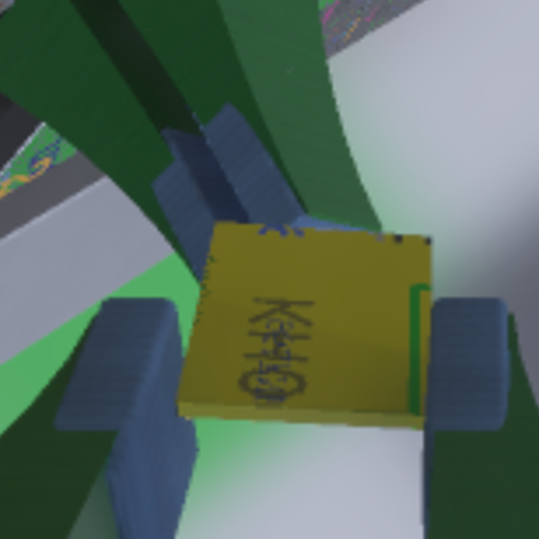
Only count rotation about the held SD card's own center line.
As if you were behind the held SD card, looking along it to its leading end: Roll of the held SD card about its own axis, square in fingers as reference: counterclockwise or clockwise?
Clockwise
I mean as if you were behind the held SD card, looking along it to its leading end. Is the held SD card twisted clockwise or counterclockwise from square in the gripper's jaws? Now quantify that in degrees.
6° clockwise
